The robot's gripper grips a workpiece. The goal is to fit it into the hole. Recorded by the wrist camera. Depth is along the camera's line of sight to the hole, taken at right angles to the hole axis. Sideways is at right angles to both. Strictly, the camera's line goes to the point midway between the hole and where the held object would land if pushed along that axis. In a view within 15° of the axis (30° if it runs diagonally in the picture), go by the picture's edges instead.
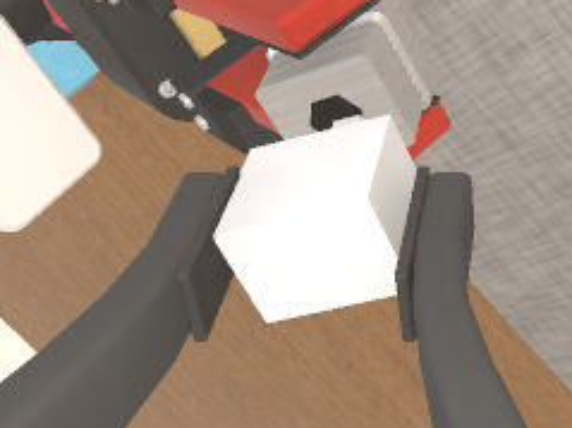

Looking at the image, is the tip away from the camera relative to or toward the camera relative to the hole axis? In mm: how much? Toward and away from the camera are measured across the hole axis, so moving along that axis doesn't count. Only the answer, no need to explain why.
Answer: toward, 4 mm
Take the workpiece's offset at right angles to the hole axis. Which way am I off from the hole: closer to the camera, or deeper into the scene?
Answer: Closer to the camera.
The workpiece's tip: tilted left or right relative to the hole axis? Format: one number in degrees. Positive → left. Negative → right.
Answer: 0
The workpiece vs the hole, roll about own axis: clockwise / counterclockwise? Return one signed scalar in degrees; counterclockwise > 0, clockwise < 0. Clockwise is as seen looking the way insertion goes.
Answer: -5
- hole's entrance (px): (336, 118)
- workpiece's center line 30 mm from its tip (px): (319, 248)
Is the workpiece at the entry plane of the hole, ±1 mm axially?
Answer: no
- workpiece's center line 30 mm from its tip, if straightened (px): (319, 248)
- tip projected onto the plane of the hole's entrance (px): (363, 109)
